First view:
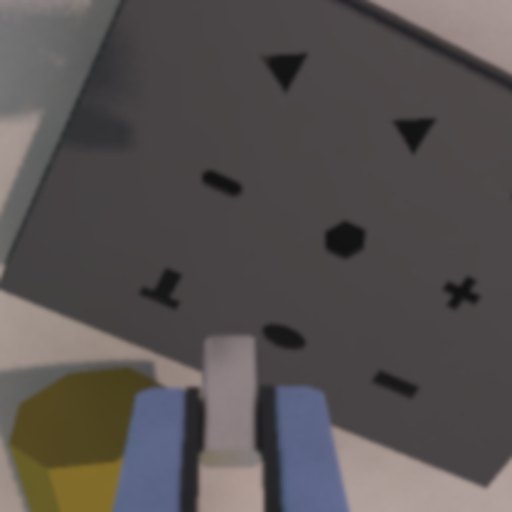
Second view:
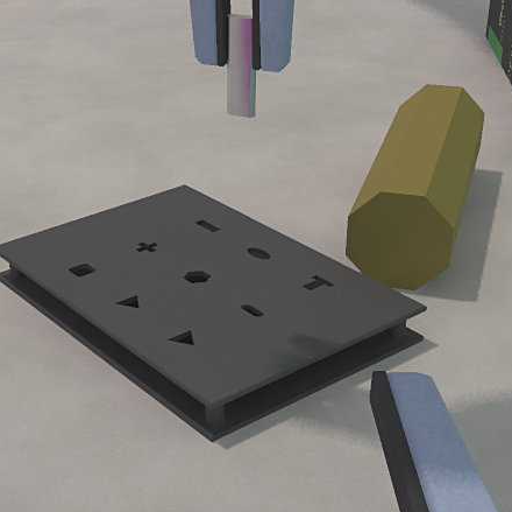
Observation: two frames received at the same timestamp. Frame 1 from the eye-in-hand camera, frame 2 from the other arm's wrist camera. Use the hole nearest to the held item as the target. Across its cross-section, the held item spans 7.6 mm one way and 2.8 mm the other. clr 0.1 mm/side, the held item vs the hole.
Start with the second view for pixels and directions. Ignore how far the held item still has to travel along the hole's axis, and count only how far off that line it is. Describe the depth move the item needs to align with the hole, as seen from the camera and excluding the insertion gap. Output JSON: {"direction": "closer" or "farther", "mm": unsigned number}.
{"direction": "farther", "mm": 3}

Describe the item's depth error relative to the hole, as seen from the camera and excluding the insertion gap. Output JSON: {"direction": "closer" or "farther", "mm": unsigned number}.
{"direction": "closer", "mm": 3}

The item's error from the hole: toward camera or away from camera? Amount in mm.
Toward camera, 3 mm.

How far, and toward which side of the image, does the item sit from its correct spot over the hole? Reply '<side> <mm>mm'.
left 4mm

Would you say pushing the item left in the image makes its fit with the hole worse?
Yes

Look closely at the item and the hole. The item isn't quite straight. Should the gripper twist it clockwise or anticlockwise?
clockwise
